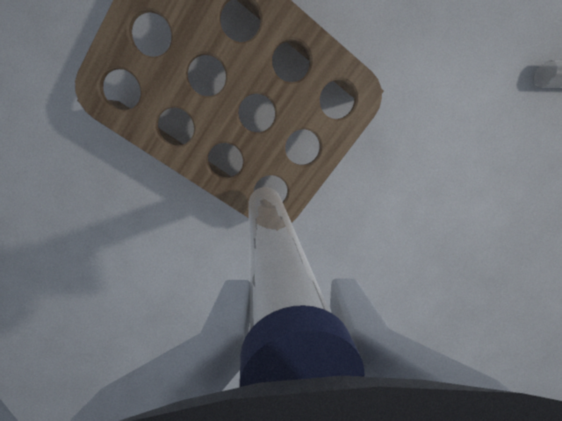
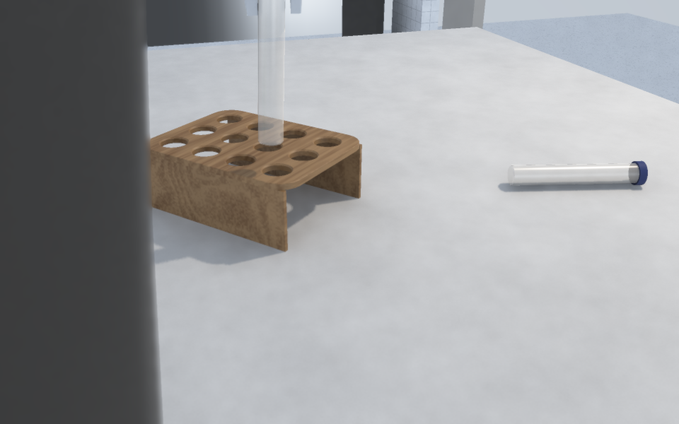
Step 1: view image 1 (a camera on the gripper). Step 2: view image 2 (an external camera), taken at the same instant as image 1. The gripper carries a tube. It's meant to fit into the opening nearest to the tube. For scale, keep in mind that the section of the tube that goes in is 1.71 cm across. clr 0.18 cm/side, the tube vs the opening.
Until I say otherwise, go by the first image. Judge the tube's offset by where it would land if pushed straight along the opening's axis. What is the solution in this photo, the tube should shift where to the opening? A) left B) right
B

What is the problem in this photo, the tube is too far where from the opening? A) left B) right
A

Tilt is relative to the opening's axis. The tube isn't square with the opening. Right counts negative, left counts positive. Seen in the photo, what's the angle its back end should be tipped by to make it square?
2°

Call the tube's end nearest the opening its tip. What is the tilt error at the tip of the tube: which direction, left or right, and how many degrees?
Left, 2°
